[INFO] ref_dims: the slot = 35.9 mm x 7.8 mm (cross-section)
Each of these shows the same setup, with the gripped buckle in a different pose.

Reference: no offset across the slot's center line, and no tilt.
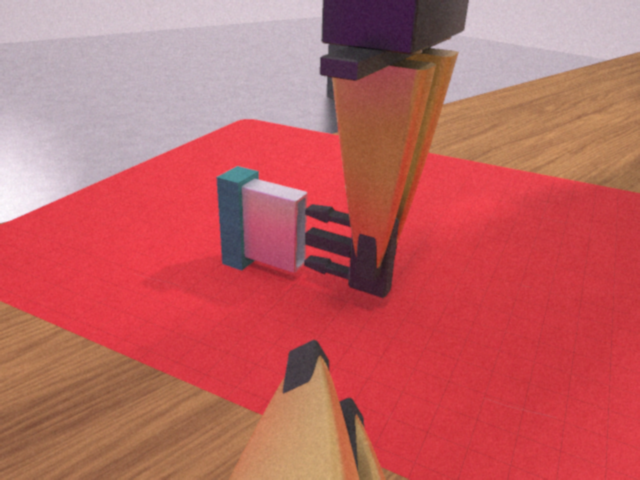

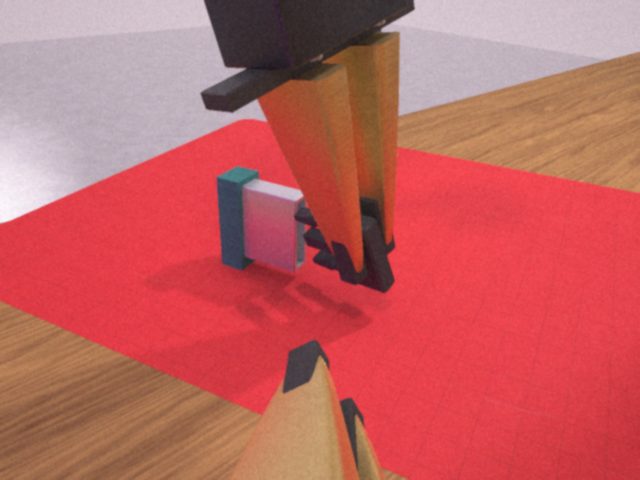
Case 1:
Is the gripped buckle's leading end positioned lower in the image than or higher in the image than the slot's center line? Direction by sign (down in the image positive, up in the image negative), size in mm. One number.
0
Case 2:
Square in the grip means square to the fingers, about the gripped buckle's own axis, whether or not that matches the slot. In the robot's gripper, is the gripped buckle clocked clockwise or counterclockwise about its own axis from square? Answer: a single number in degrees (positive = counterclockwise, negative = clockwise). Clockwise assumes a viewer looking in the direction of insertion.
7.5
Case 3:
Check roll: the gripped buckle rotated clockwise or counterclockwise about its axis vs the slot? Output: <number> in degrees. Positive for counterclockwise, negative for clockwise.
19.4
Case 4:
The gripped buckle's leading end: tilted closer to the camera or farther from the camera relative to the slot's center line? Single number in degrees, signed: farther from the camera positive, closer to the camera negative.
15.9
